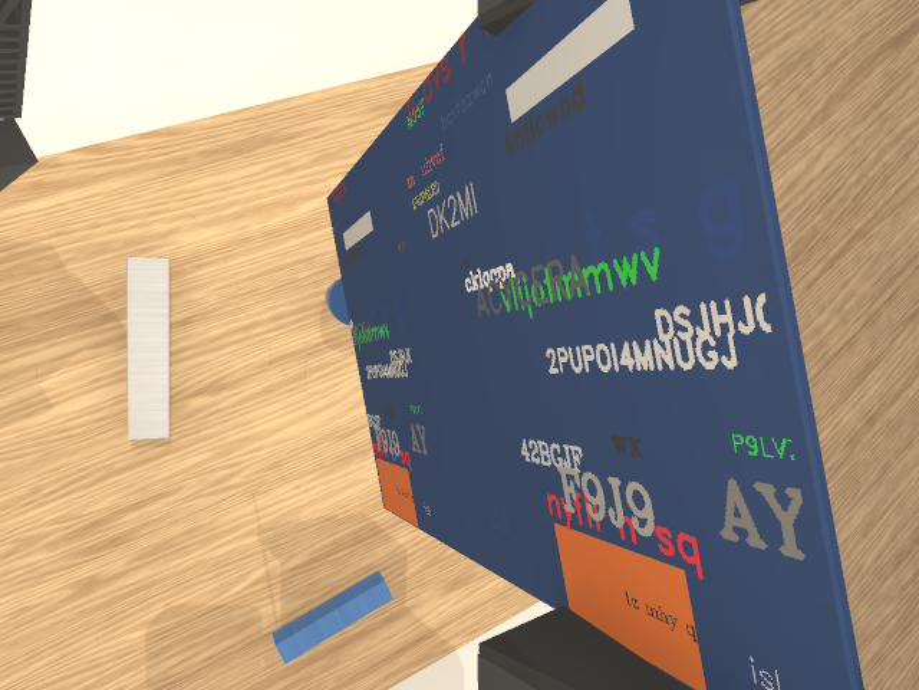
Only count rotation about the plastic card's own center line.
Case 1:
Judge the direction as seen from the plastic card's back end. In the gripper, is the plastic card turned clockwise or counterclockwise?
Counterclockwise

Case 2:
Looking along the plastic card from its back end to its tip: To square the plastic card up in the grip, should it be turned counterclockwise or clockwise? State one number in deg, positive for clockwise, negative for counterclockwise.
10

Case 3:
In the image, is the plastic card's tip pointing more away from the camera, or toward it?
Away

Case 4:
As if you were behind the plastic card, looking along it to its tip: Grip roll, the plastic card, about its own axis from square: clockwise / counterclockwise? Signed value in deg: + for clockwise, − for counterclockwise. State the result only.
-10
